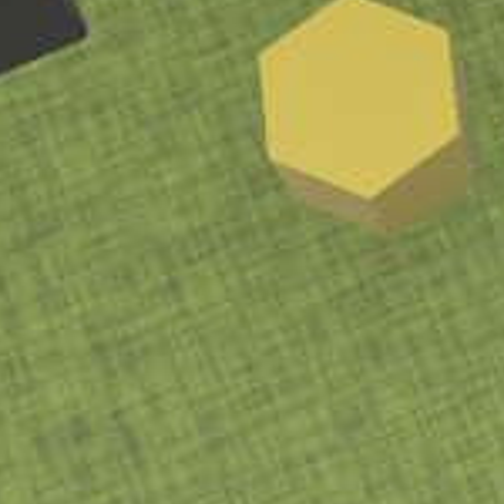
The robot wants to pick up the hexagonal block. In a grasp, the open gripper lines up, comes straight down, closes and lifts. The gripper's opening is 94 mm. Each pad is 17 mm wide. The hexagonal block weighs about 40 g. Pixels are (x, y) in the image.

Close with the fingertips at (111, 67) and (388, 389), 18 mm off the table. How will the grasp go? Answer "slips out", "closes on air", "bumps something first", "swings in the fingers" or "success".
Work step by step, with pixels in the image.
Way in: clear.
Between the pads: nothing. They close 4 mm to the side of it.
Answer: closes on air
